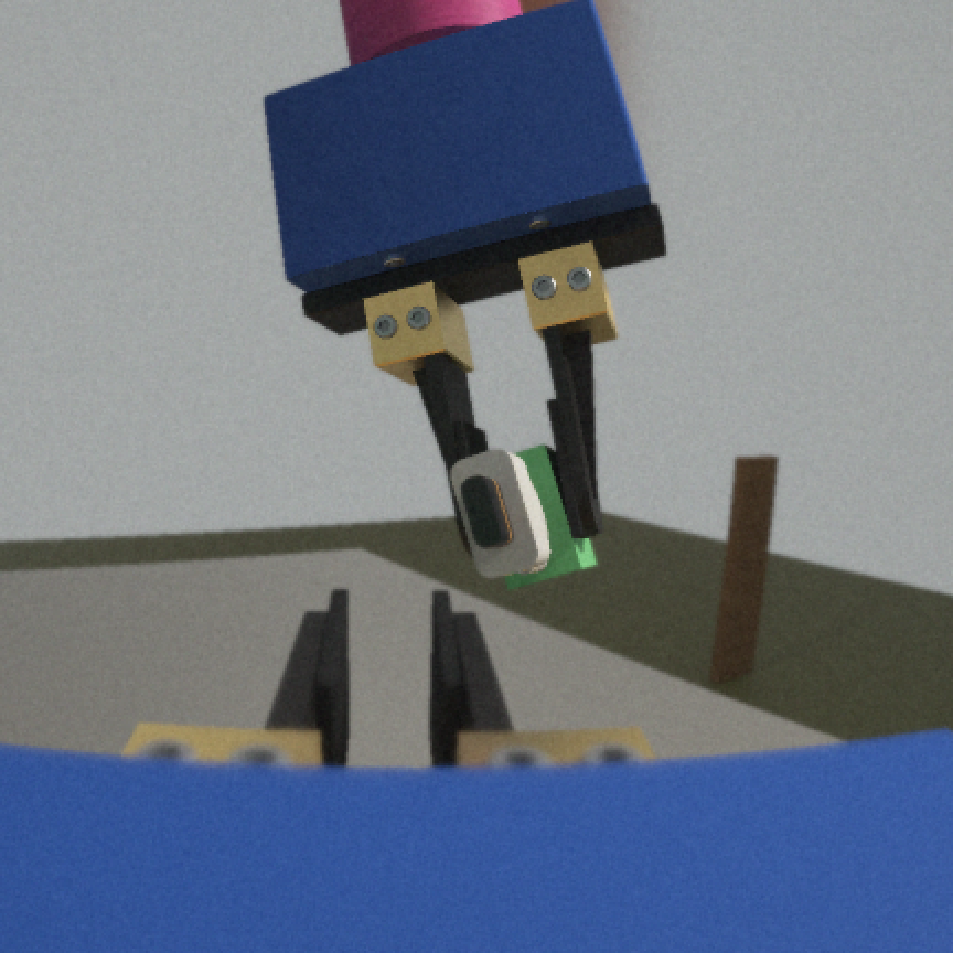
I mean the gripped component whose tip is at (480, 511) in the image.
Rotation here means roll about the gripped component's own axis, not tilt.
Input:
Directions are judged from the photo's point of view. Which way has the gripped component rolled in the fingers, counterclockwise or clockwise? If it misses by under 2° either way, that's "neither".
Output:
Counterclockwise
